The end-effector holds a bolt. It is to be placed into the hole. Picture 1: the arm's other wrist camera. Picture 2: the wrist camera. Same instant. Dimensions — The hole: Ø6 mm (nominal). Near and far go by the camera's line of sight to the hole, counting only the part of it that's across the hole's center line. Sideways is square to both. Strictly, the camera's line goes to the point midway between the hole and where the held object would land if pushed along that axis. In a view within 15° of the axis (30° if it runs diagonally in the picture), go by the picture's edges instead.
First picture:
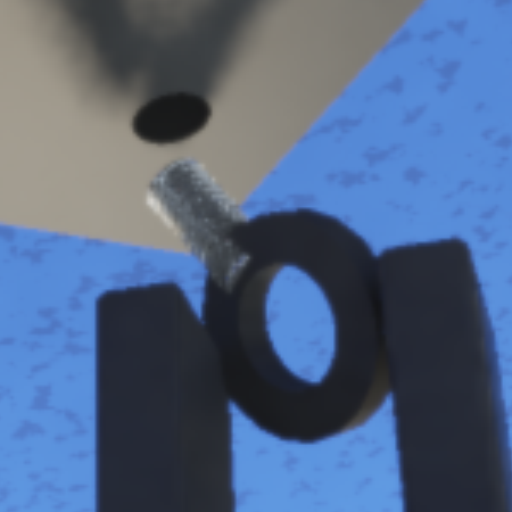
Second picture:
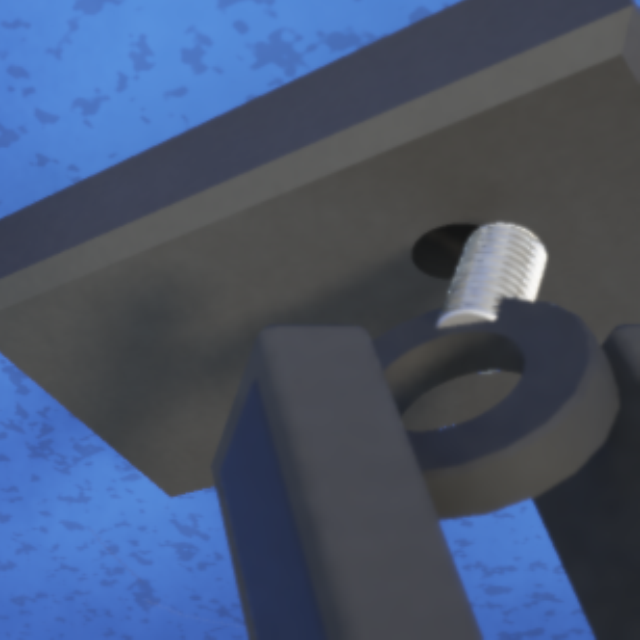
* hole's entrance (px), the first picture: [171, 119]
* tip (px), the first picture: [171, 181]
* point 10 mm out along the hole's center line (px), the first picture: [200, 228]
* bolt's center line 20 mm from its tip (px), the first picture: [340, 370]
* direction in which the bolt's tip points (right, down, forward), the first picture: [-0.57, -0.62, 0.54]
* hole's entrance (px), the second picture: [456, 252]
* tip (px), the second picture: [506, 251]
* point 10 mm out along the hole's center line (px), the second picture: [481, 365]
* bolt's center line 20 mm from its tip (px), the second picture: [438, 454]
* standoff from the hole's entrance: 2.8 mm
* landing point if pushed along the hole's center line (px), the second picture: [498, 221]
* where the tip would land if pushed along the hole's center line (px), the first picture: [163, 151]
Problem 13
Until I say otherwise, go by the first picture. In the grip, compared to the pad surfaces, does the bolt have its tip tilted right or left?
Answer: left
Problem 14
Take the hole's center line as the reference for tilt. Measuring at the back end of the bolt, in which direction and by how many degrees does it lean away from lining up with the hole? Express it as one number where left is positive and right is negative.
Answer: -24°
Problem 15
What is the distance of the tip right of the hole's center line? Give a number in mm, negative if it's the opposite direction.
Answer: -1.2
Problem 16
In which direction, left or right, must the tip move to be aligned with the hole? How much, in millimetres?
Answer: right, 1.2 mm
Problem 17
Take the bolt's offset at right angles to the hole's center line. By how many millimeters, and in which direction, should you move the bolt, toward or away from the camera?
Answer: 3.8 mm toward the camera
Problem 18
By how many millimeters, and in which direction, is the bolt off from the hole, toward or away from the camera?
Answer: 3.8 mm away from the camera
